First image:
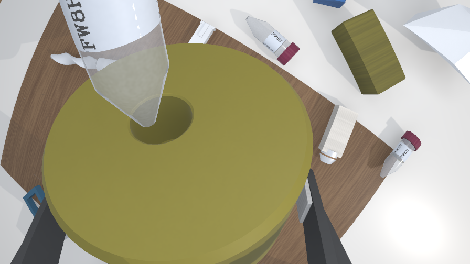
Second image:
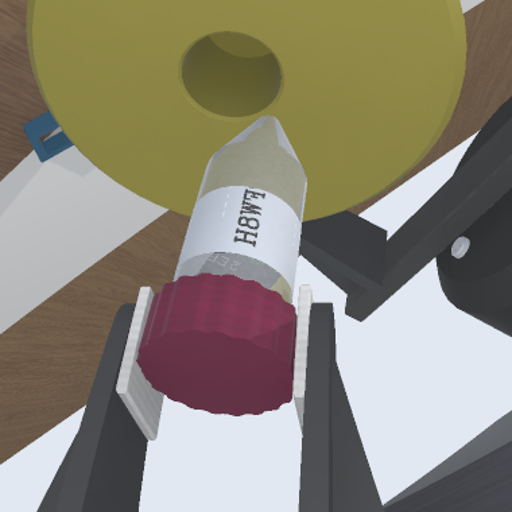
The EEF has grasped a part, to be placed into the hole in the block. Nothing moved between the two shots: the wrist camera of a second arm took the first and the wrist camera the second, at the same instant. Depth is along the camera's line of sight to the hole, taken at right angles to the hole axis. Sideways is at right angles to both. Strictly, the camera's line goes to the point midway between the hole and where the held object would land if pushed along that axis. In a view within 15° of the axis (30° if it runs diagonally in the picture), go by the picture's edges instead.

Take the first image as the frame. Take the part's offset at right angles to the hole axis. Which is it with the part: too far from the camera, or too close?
Too close to the camera, 7.5 mm.

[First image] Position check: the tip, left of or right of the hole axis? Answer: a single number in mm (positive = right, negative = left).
-3.1

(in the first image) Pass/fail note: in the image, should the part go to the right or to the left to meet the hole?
To the right

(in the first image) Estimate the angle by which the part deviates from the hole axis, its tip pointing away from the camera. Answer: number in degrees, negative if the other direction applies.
-2
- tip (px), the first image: [147, 120]
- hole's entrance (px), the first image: [159, 116]
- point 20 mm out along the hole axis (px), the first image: [142, 53]
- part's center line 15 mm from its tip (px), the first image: [128, 65]
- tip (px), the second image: [268, 124]
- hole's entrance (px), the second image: [230, 78]
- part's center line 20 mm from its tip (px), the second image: [249, 211]
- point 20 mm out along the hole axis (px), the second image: [210, 154]
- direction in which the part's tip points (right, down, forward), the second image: [0.02, -0.70, 0.72]
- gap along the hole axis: 7.6 mm
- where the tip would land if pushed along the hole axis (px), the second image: [273, 97]
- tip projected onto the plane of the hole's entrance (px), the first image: [155, 141]

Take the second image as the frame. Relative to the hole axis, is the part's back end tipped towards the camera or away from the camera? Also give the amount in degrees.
1 degree away

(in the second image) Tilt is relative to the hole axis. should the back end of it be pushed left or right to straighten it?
right

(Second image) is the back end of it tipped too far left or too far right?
left
